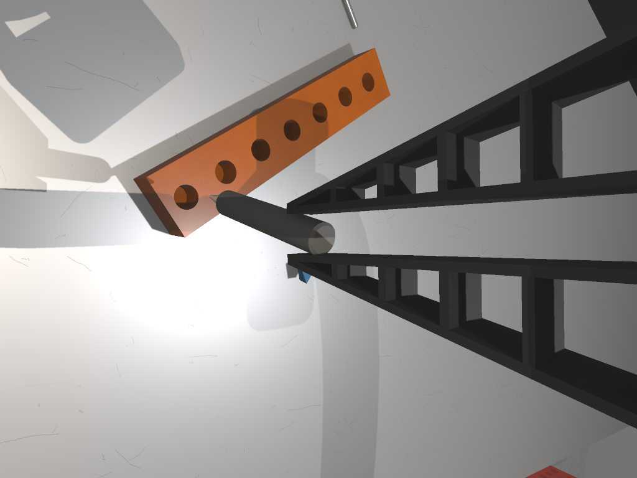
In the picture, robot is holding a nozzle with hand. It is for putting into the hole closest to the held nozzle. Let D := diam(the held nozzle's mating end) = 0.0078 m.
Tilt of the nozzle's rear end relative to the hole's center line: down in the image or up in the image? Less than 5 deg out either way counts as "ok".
down
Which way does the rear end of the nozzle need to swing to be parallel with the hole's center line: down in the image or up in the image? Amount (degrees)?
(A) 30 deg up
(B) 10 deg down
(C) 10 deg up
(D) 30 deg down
C
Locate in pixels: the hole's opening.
[186, 197]
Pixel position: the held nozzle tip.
[210, 196]
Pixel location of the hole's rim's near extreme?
[173, 197]
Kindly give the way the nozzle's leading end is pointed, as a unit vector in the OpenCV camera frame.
[-0.64, -0.25, 0.73]
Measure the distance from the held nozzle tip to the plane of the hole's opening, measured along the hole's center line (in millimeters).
33.7 mm
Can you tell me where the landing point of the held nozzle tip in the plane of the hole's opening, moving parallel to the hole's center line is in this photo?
[183, 196]
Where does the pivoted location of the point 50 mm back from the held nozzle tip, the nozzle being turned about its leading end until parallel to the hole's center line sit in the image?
[267, 195]
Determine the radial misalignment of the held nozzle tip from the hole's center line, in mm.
1.6 mm
